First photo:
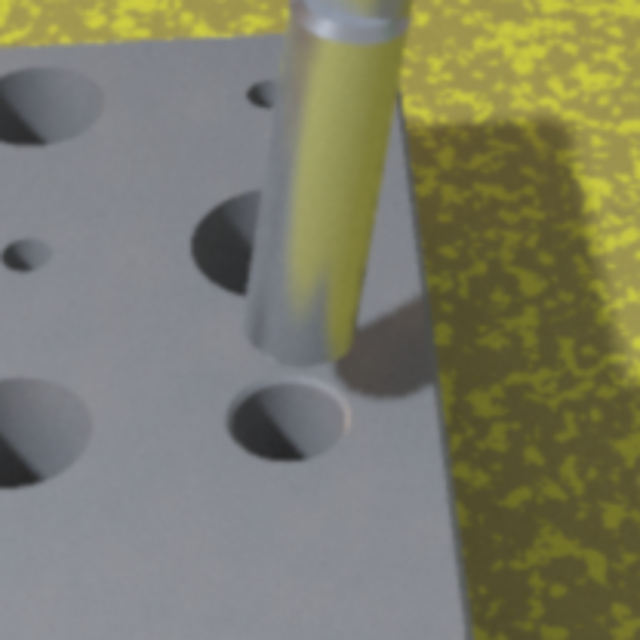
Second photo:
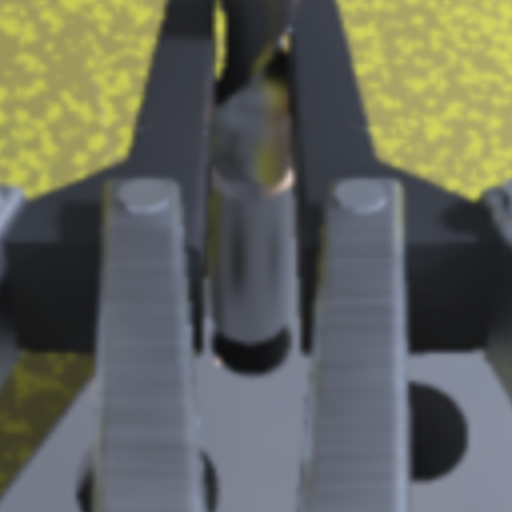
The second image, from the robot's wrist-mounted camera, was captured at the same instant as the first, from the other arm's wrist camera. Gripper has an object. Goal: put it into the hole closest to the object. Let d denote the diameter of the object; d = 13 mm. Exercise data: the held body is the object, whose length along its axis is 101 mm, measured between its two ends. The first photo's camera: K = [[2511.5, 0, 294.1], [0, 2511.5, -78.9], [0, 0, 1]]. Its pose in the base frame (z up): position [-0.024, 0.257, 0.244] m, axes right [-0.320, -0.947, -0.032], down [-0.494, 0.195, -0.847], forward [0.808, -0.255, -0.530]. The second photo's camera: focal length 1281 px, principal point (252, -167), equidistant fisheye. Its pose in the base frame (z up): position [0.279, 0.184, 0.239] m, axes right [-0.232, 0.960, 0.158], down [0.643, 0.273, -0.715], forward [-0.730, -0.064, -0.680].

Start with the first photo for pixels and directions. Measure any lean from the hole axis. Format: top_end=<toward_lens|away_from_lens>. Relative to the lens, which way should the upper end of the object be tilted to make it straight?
top_end=toward_lens
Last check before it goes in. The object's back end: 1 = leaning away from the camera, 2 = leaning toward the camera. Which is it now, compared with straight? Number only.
1
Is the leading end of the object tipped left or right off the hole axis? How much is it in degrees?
left, 9°
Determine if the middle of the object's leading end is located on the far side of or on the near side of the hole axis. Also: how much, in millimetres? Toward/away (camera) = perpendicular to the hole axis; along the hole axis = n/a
far side, 1 mm
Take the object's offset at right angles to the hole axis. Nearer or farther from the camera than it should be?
farther
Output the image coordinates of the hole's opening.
(288, 417)
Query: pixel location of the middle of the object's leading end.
(297, 337)
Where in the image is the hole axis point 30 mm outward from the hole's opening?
(279, 216)
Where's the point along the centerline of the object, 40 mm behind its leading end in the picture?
(344, 45)
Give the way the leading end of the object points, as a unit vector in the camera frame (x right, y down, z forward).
[-0.13, 0.87, 0.49]
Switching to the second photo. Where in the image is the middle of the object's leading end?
(249, 310)
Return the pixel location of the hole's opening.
(249, 339)
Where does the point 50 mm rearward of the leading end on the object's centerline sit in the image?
(249, 136)
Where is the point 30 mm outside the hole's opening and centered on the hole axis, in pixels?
(280, 261)
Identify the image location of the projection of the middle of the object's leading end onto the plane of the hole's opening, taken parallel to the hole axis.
(239, 338)
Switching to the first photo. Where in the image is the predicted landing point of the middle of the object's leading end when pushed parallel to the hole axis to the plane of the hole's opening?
(300, 412)
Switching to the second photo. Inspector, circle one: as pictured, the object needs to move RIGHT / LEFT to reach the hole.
Right
